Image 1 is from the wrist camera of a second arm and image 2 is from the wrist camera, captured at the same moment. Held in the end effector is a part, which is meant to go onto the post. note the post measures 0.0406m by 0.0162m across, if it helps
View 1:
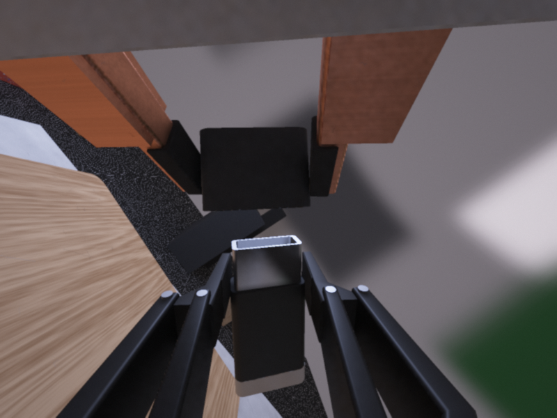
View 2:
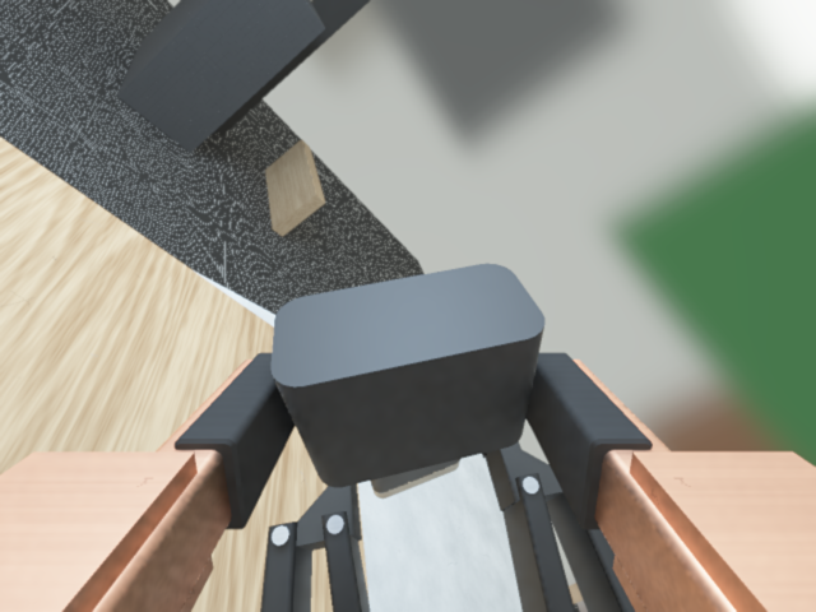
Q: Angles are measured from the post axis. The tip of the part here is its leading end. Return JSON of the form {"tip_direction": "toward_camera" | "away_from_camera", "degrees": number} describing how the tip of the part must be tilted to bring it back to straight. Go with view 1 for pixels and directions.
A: {"tip_direction": "away_from_camera", "degrees": 12}
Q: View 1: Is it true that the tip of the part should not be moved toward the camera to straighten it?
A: Yes
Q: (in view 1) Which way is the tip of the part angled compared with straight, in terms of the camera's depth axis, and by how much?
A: Toward the camera, 12°
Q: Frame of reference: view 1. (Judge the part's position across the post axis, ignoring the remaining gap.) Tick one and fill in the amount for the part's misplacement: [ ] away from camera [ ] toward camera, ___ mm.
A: Toward camera, 26.2 mm
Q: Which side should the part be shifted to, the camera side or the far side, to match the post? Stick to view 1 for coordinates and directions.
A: The far side, 26.2 mm.
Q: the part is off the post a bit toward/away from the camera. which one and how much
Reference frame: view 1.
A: toward, 26.2 mm
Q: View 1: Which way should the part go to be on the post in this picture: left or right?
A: right
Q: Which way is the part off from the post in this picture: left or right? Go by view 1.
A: left
